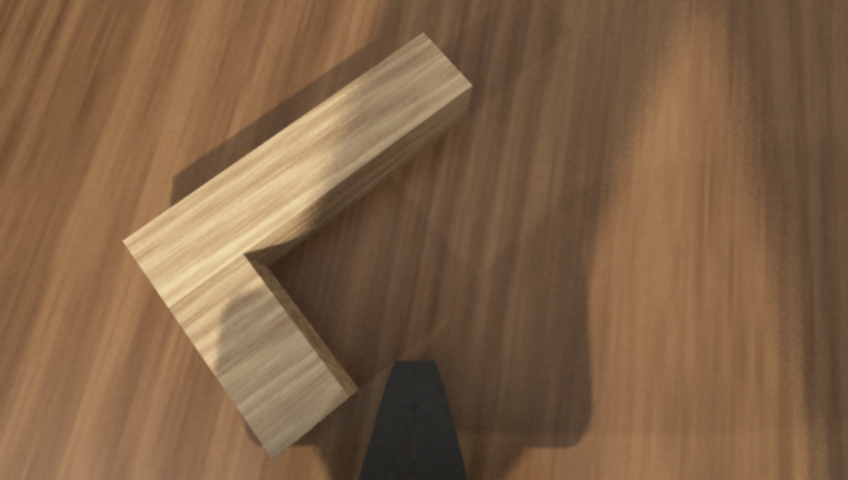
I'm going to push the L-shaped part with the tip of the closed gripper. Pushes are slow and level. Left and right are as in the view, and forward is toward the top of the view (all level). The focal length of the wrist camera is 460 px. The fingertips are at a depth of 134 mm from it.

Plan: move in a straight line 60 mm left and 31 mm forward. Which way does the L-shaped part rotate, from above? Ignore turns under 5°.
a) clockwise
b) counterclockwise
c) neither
a

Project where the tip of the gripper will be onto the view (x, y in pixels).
[220, 264]

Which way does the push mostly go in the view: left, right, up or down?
left

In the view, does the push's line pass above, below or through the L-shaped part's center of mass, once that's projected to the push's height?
Below it

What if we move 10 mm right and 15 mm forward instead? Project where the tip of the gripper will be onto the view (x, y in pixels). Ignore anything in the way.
[449, 318]

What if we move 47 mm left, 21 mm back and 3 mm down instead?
[249, 446]

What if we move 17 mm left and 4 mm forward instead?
[358, 356]

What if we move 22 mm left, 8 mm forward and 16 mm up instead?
[331, 339]

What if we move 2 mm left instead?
[409, 369]
